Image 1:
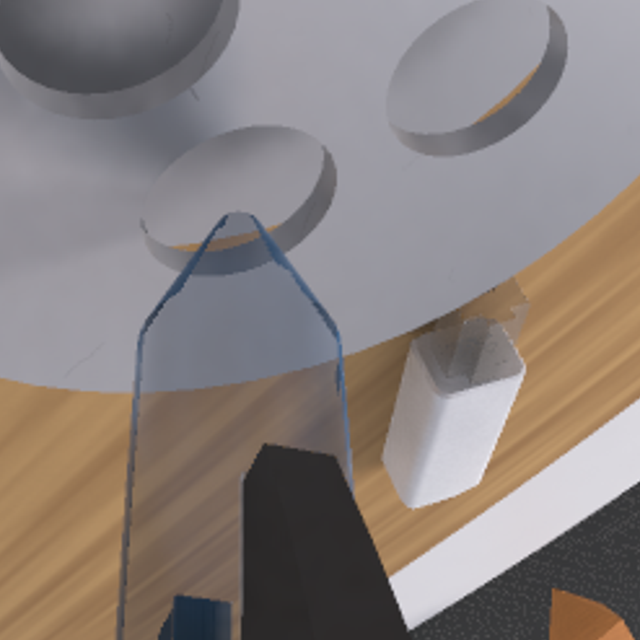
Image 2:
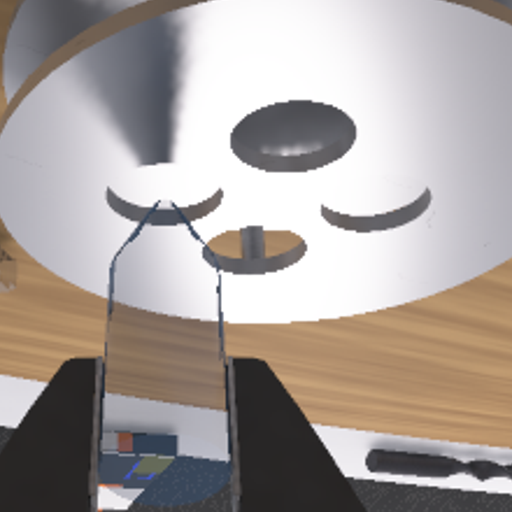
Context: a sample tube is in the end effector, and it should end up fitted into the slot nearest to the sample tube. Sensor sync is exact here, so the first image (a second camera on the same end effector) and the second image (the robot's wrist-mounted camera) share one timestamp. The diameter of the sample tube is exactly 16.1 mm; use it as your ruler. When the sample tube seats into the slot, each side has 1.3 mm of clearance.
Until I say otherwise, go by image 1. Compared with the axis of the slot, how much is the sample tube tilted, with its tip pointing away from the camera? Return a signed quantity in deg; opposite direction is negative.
10
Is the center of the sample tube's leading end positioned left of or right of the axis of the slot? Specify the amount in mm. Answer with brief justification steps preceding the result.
Tip at (239, 228), slot at (240, 205)
Gap along the axis ≈ 3.1 mm
Pushed straight in, it lands at (228, 205)
Its miss has a component of 11.3 px left
Scale that way ≈ 11.06 px/mm
Offset = 11.3 / 11.06 = 1.0 mm
Answer: 1.0 mm left
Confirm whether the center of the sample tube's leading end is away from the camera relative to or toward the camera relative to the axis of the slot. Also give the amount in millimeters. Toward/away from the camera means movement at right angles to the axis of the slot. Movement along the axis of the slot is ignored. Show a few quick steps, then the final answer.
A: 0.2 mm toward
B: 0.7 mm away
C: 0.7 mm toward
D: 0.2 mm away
Image 1: tip at (239, 228), slot at (240, 205)
Image 2: tip at (164, 209), slot at (164, 196)
Let g be the gap along the axis, d the offset away from image 1's camera, and s the offset to the right in image 1
s ≈ -1.0 mm
In image 1 it looks 1.8 mm out along the axis: 0.75 g + 0.66 d = 1.8
In image 2 it looks 0.0 mm across the axis (right is positive): -0.83 d + 0.56 s = 0.0
Solving: g = 3.0 mm, d = -0.7 mm
Answer: C
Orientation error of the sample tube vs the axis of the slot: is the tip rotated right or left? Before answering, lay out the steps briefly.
Tip at (239, 228)
20 mm back along its center line: (239, 407)
If it were straight, that would be at (319, 409)
The difference has a component of 70.8 px left
At about 13.1 px/mm, that's 70.8 / 13.1 = 5.4 mm
Its rear end leans asin(5.4 / 20) = 16° that way, so its tip points right
Answer: Right
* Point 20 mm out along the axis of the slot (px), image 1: (319, 377)
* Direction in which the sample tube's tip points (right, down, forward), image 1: [0.00, -0.74, 0.67]
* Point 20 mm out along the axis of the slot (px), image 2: (165, 311)
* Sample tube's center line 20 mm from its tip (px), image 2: (164, 301)
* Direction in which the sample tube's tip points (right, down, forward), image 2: [0.00, -0.67, 0.75]
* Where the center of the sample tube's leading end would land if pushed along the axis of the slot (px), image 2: (164, 192)
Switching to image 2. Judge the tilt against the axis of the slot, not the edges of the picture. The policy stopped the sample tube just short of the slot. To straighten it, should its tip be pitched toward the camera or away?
Its tip should be pitched toward the camera.
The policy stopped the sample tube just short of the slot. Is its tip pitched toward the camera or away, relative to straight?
Its tip is pitched away from the camera.
